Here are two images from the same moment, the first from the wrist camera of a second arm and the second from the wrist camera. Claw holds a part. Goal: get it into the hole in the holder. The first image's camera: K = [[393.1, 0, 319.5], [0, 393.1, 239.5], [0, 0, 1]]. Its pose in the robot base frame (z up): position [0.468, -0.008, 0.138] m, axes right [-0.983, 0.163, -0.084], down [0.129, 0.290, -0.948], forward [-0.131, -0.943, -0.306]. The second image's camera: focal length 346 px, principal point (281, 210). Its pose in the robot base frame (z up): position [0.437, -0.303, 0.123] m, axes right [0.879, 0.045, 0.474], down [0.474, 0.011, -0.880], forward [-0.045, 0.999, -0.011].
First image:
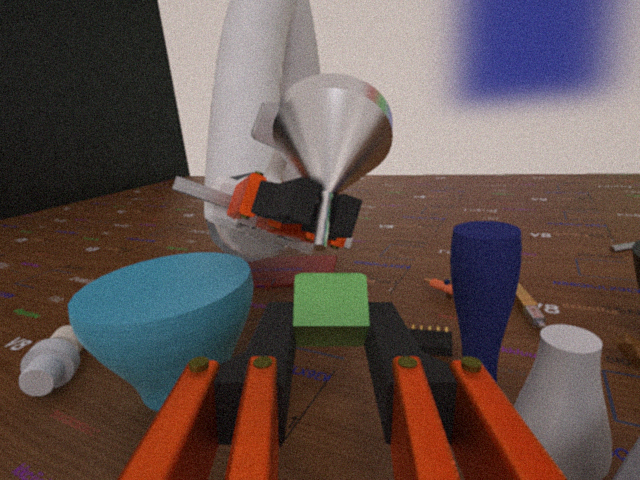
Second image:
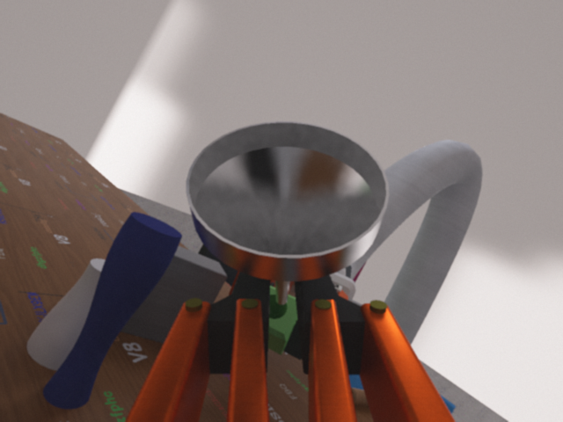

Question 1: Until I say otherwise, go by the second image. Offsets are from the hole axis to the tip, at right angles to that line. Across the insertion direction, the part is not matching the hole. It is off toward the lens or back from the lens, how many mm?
Toward the lens, 4.6 mm.
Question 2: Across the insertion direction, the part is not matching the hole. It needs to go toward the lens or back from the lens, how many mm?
Back from the lens, 4.6 mm.
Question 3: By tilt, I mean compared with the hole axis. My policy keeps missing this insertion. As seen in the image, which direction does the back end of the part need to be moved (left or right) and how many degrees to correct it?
Right, 6 degrees
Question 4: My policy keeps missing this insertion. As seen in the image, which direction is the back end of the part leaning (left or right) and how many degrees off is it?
Left, 6 degrees
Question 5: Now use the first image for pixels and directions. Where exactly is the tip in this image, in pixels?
(319, 247)
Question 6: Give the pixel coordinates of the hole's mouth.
(330, 283)
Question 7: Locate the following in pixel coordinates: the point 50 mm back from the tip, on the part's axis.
(330, 155)
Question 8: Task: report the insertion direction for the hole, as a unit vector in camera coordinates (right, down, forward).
[0.00, 0.85, -0.52]
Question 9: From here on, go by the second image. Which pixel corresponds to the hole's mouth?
(274, 306)
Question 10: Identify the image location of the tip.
(281, 299)
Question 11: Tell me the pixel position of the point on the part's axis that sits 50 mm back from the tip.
(285, 223)
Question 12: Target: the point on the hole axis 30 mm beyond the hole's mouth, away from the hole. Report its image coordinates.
(281, 273)
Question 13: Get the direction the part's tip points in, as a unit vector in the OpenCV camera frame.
[-0.02, 0.68, 0.73]
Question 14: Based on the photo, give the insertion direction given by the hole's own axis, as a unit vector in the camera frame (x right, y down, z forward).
[-0.12, 0.67, 0.74]
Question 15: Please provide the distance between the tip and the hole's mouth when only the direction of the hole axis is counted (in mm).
17.0 mm
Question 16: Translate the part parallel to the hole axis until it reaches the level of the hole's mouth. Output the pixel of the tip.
(277, 316)
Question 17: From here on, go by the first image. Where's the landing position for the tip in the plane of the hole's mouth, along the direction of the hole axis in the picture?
(319, 287)
